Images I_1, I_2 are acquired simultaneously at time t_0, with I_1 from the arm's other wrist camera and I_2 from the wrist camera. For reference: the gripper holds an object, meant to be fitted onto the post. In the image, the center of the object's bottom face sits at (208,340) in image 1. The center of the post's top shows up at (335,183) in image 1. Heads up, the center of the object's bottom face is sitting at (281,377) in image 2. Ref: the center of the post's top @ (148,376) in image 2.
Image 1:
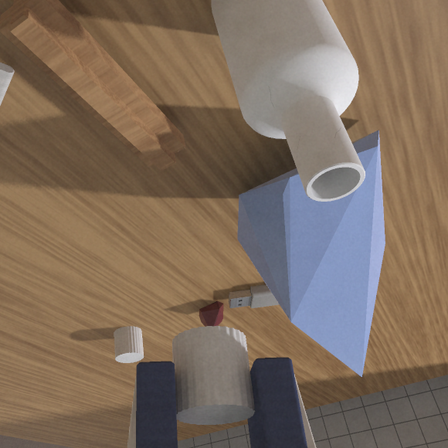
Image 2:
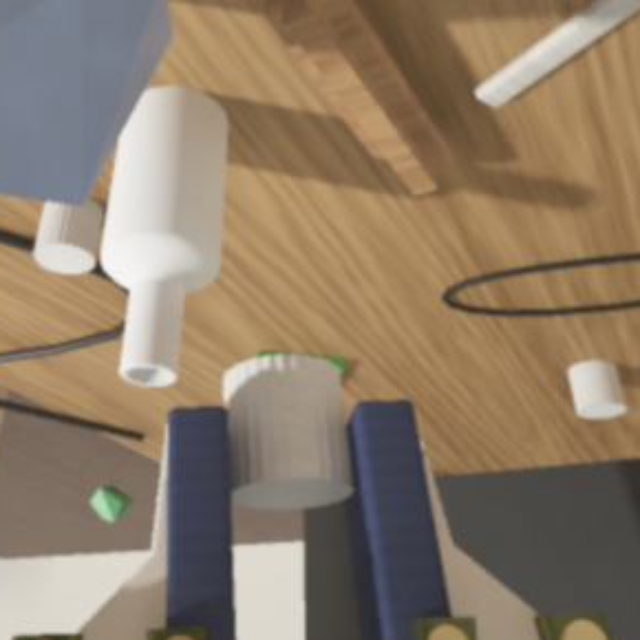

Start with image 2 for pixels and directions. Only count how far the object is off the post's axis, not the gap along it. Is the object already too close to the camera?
Yes
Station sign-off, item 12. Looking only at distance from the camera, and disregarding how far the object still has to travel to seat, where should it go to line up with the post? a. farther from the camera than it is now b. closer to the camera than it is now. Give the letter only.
a
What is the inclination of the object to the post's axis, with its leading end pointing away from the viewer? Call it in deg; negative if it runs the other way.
0.3
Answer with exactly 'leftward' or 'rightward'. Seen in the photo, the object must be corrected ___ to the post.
leftward
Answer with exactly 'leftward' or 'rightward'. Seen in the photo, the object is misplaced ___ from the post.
rightward
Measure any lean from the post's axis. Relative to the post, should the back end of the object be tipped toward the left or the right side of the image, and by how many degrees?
Toward the left side, 4.6 degrees
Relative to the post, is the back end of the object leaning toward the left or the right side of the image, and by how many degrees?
Toward the right side, 4.6 degrees
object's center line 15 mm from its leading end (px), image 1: (214,407)
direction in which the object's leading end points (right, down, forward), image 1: [-0.03, -0.81, 0.59]
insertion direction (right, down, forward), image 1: [-0.11, -0.80, 0.58]
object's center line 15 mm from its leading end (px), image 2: (290,482)
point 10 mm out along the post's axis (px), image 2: (143,426)
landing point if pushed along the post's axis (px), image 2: (281,294)
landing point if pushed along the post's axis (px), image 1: (200,288)
